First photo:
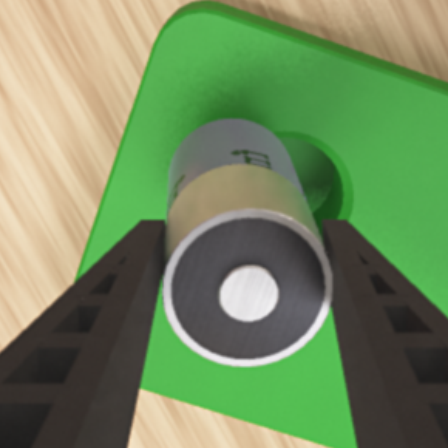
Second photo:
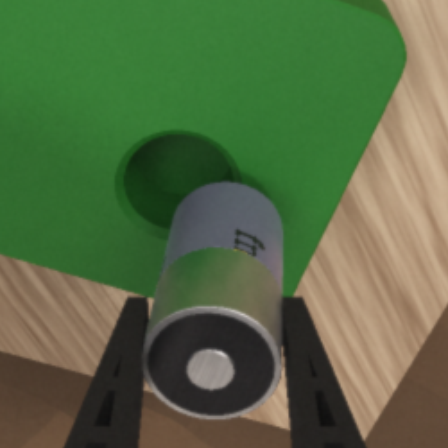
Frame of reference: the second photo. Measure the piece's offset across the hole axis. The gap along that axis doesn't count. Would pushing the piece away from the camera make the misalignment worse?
Yes

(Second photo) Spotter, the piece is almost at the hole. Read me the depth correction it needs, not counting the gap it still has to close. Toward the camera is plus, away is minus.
+6.5 mm

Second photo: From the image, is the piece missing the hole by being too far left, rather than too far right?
No

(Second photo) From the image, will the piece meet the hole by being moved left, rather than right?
Yes

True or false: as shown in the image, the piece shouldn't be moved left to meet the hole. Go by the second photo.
False

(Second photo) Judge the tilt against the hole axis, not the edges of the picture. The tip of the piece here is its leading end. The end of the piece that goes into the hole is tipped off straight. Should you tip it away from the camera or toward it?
toward

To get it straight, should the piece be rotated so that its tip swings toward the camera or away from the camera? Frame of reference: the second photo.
Toward the camera

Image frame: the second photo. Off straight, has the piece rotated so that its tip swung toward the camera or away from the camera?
Away from the camera

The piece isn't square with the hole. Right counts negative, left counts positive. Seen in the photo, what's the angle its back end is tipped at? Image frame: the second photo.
3°

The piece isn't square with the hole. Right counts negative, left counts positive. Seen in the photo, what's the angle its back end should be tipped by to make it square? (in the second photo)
-3°
